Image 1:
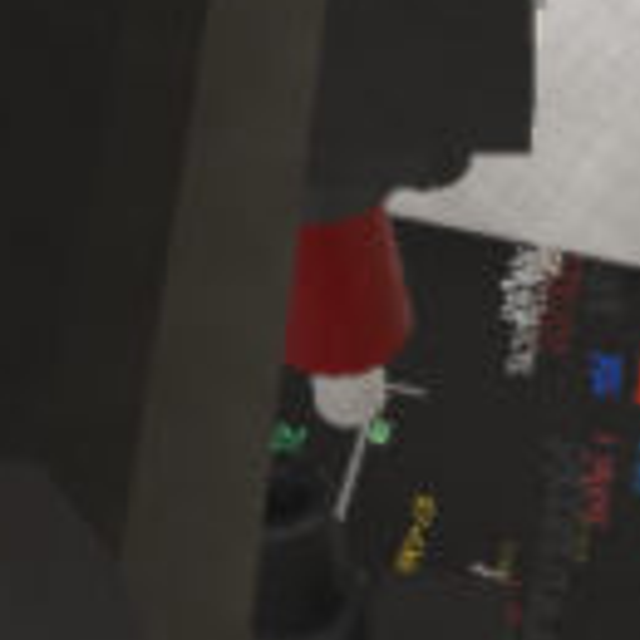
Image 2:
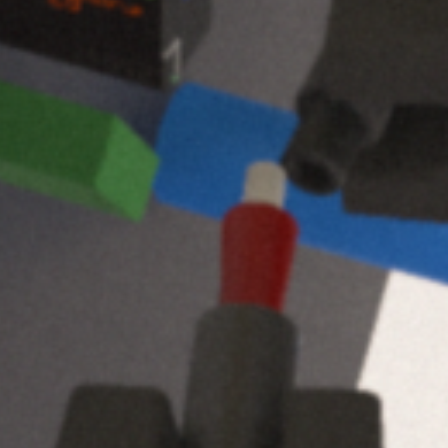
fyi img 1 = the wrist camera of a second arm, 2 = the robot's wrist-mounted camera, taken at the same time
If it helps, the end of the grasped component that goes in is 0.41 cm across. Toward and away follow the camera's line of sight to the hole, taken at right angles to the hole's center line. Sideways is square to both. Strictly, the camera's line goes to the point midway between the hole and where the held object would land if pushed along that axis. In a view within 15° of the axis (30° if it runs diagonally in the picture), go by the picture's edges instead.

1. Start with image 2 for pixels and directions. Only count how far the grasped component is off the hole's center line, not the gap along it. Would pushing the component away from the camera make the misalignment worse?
No
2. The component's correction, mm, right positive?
4 mm
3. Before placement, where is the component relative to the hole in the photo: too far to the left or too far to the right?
It's too far to the left.
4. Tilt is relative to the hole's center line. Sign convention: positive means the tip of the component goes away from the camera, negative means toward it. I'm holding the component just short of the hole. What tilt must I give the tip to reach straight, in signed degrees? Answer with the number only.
-8
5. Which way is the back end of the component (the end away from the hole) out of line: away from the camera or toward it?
Toward it
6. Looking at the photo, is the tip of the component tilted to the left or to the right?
To the left.
